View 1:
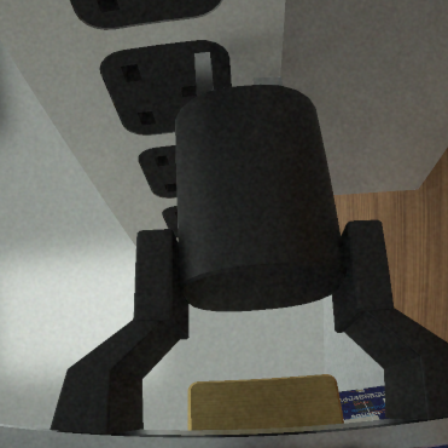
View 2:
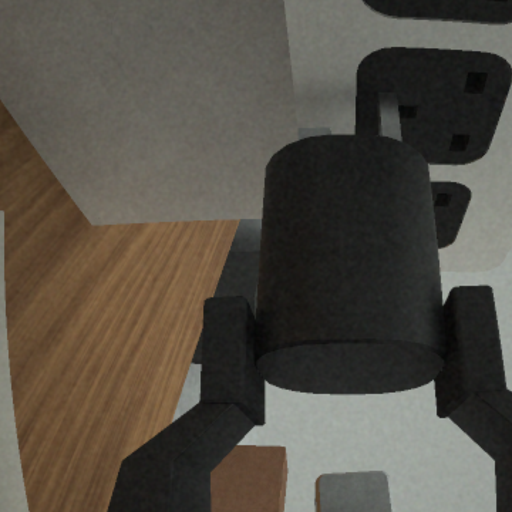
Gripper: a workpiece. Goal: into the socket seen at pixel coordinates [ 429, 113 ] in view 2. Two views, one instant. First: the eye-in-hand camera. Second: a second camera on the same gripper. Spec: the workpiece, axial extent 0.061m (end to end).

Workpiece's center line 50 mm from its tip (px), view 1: [259, 248]
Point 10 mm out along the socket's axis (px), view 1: [171, 120]
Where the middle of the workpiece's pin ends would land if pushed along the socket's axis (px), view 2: [345, 123]
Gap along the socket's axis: 0.2 cm
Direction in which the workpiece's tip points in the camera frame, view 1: [-0.06, -0.94, 0.34]
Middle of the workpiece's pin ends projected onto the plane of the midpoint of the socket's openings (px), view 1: [239, 76]
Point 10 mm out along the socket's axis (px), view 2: [434, 143]
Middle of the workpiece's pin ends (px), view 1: [240, 82]
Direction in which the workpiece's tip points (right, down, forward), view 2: [0.02, -0.93, 0.36]
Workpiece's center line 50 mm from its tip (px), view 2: [349, 322]
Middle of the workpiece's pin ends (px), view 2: [345, 131]
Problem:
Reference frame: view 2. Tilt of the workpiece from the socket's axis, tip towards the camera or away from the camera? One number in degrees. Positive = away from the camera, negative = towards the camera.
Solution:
0
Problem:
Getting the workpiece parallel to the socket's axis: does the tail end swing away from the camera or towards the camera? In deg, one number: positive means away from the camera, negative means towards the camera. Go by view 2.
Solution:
0
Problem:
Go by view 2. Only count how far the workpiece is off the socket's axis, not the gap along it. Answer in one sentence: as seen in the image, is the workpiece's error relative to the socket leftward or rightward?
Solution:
Its error is leftward.
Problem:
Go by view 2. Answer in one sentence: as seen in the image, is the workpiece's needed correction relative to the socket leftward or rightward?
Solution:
Its needed correction is rightward.
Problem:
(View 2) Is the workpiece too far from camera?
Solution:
Yes
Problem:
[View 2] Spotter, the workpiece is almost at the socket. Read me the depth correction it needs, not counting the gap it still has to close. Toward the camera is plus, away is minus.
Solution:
+2 mm
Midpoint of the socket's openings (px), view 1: [171, 93]
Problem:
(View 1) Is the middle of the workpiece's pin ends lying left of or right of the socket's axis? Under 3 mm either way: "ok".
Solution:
Right
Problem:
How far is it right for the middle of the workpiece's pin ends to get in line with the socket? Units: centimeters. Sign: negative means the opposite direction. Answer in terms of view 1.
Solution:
-2.0
